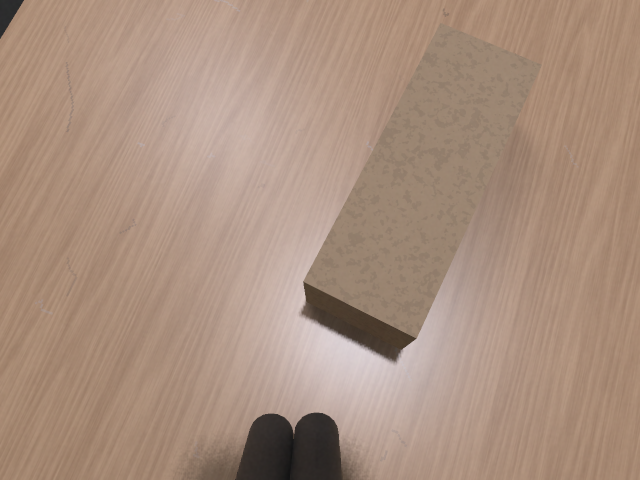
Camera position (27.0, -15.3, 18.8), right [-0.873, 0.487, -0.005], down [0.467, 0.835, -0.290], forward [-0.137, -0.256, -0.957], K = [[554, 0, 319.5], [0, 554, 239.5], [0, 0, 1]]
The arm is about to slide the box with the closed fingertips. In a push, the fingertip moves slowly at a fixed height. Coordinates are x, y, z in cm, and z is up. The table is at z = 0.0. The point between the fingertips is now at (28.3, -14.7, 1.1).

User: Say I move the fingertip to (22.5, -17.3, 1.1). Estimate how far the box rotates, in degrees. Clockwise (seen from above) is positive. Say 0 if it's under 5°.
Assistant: -13

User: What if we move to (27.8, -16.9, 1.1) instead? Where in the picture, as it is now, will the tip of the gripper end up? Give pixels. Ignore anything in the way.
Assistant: (276, 376)

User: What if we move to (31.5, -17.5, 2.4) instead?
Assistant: (146, 420)

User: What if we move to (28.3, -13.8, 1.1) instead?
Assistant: (309, 477)
